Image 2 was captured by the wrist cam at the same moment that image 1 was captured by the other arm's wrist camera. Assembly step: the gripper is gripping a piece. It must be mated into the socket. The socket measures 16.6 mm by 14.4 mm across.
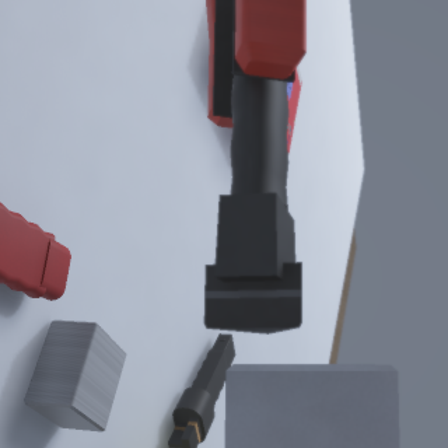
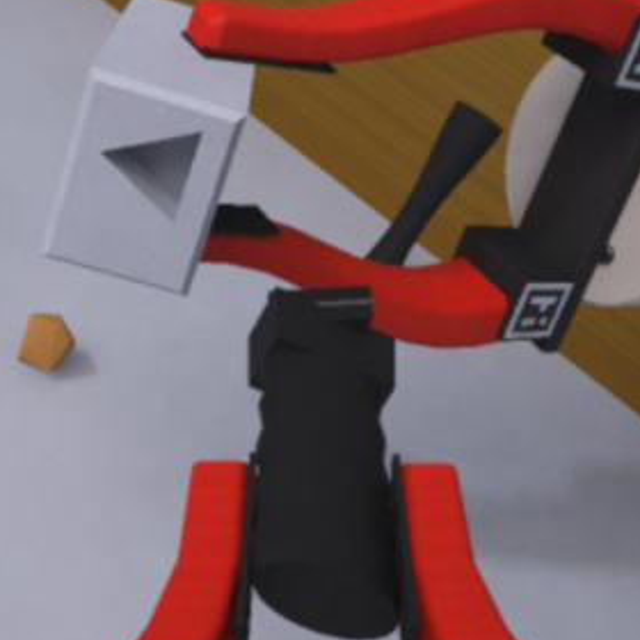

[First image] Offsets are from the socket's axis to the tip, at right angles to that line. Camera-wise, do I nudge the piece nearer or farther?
farther
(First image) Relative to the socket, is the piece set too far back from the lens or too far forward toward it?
Too far forward toward the lens, 31 mm.
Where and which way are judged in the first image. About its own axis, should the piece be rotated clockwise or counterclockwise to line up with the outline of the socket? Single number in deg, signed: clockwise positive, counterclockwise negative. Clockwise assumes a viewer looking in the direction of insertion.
-9
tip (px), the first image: (258, 330)
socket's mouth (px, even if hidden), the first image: (331, 365)
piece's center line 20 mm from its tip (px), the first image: (259, 215)
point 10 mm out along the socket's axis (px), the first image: (331, 318)
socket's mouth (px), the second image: (159, 169)
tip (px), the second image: (320, 312)
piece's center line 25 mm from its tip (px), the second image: (322, 402)
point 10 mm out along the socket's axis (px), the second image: (150, 195)
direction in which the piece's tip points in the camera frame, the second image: [-0.01, -0.36, 0.93]
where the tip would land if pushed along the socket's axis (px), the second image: (320, 297)
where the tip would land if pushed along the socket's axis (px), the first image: (258, 360)
